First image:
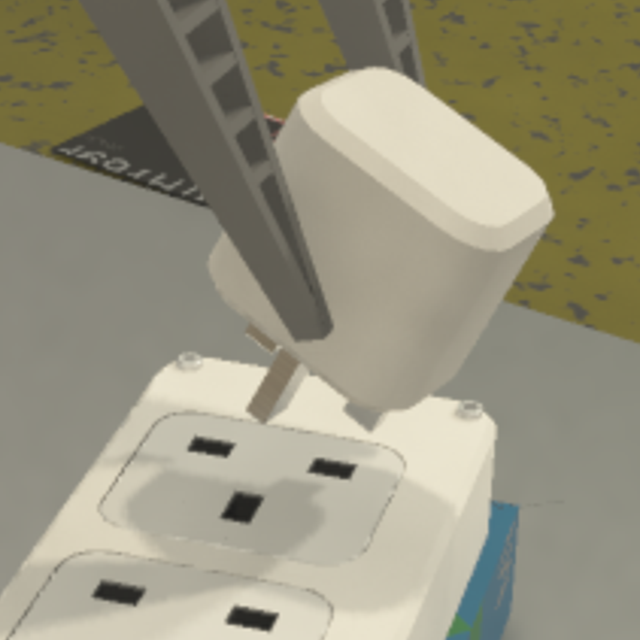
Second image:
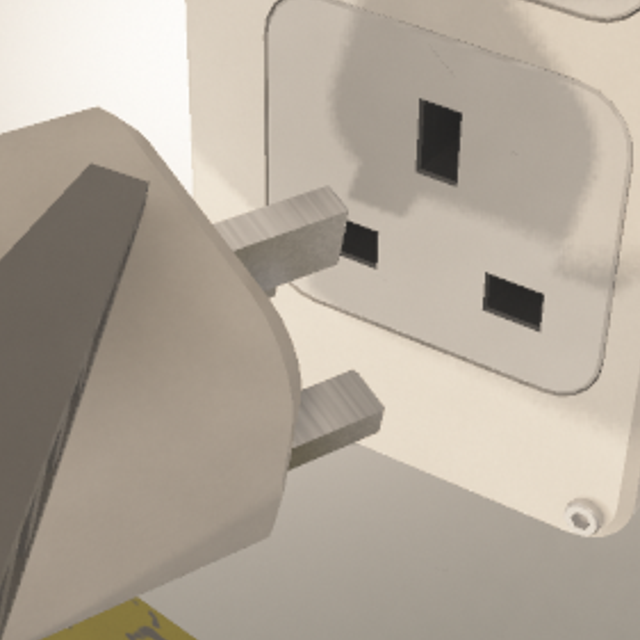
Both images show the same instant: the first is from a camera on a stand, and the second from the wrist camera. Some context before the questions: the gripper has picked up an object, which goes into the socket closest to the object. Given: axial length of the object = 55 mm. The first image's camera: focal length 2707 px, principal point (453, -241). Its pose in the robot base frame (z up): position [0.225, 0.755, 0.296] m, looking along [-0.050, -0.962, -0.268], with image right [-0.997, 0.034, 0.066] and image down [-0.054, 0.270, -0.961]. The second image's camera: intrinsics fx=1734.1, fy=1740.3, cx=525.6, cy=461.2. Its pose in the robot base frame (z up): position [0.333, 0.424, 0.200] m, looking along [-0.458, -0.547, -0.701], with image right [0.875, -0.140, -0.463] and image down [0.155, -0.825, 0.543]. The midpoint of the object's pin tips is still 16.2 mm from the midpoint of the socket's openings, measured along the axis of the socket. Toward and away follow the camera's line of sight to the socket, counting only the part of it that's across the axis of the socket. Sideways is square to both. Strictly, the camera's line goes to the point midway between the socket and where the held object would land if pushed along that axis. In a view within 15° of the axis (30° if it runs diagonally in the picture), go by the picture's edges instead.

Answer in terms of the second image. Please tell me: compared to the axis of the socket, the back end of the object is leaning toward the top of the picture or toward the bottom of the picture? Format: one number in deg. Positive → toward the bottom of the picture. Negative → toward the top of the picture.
-18.4
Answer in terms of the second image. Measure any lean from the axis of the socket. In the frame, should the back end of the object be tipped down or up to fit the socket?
down
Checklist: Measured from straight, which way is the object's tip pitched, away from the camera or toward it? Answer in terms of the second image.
The tip is pitched 16.4° toward the camera.
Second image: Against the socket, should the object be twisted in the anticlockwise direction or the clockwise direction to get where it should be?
anticlockwise
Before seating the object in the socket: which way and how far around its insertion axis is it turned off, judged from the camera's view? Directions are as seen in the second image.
clockwise 13.5°
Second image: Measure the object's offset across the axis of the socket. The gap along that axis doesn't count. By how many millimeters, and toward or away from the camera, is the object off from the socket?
4.1 mm away from the camera.
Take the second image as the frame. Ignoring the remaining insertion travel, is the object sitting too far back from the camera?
Yes.
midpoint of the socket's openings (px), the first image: (255, 484)
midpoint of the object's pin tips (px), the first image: (285, 397)
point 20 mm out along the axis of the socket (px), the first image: (260, 379)
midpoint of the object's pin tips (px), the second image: (327, 272)
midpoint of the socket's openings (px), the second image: (434, 201)
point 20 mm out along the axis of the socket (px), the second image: (340, 284)
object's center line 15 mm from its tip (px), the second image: (205, 317)
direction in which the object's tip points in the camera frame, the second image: [0.79, -0.36, 0.50]
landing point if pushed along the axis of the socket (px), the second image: (404, 206)
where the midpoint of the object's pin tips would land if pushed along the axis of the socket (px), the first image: (280, 482)
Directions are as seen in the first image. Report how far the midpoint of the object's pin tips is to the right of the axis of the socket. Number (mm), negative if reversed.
4.3
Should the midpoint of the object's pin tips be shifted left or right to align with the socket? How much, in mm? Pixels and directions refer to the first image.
left, 4.3 mm
